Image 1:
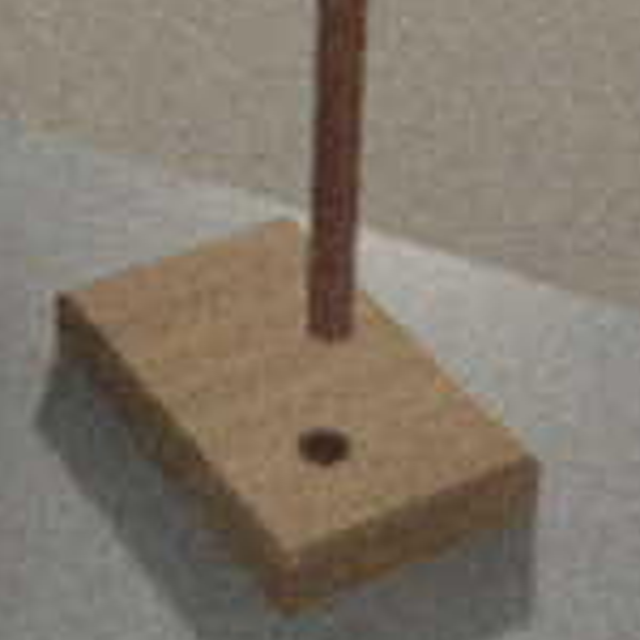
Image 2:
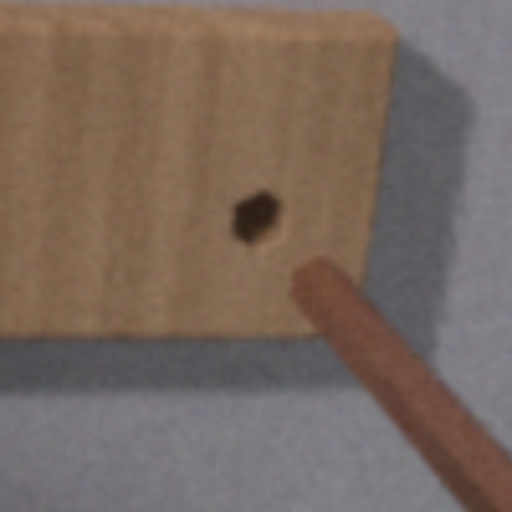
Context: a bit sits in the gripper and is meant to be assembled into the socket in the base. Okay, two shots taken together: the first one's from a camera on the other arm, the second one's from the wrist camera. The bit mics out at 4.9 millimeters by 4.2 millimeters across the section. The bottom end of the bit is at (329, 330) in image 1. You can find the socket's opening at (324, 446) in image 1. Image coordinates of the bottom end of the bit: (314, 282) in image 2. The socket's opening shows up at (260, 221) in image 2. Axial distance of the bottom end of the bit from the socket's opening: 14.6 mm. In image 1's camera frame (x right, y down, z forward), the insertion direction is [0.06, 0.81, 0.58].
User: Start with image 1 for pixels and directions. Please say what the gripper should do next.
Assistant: It's lined up and straight, so slide it straight in.
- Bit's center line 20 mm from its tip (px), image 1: (335, 158)
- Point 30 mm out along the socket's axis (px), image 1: (333, 199)
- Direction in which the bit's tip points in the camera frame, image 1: [0.06, 0.81, 0.58]
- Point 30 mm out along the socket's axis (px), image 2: (379, 358)
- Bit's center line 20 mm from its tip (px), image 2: (403, 383)
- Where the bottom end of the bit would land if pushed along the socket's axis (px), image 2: (260, 221)
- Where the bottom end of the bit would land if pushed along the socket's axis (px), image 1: (325, 446)
